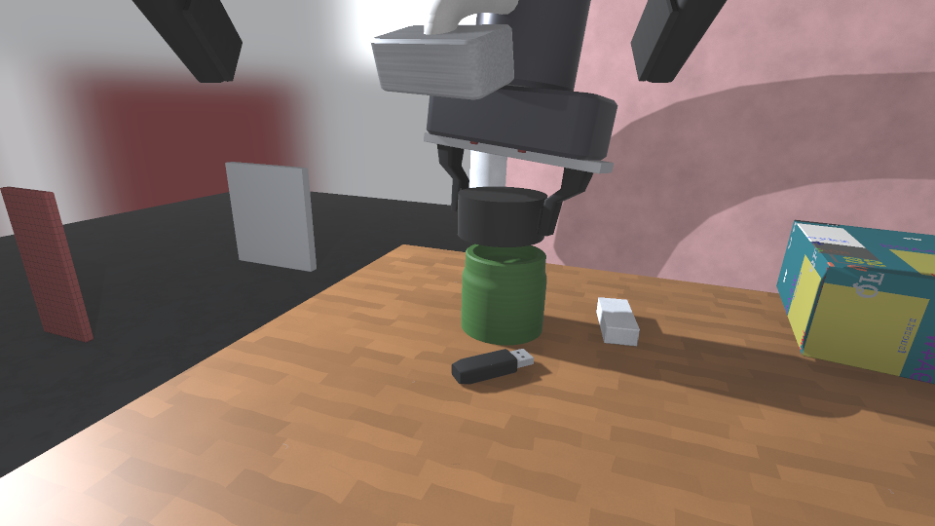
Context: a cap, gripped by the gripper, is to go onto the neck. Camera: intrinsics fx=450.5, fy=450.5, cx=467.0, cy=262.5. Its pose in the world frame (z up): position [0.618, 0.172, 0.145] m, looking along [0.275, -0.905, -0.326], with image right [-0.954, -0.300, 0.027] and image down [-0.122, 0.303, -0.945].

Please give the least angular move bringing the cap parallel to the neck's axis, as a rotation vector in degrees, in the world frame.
[0, 0, 0]
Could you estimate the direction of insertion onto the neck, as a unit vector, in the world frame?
[0.00, 0.00, -1.00]
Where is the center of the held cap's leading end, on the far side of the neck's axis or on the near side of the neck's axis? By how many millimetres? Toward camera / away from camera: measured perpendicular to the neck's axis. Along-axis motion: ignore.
Unclear from this view: somewhere between 1.0 mm to the near side and 9.0 mm to the far side. I'd look again from closer, or from another side.
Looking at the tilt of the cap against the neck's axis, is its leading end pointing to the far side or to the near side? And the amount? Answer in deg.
0 degrees
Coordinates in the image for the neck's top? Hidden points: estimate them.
[505, 251]
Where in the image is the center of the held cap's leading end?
[500, 235]
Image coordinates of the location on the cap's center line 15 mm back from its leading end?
[501, 213]
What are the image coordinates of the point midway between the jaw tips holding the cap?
[499, 221]
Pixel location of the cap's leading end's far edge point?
[501, 224]
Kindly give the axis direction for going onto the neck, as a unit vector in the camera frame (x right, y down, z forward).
[-0.03, 0.95, 0.33]
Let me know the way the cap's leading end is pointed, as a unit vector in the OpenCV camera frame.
[-0.02, 0.95, 0.32]
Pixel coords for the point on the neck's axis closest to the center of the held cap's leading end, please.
[506, 237]
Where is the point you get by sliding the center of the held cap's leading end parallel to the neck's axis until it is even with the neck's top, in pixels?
[499, 249]
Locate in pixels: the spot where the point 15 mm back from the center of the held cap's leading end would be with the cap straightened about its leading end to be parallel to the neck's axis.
[501, 213]
